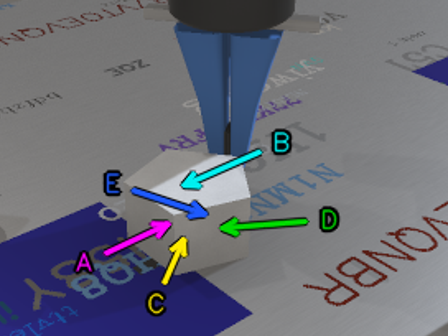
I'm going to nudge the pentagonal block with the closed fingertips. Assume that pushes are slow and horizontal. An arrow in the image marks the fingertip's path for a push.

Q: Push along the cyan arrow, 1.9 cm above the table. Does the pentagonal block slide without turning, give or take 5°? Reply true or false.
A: false
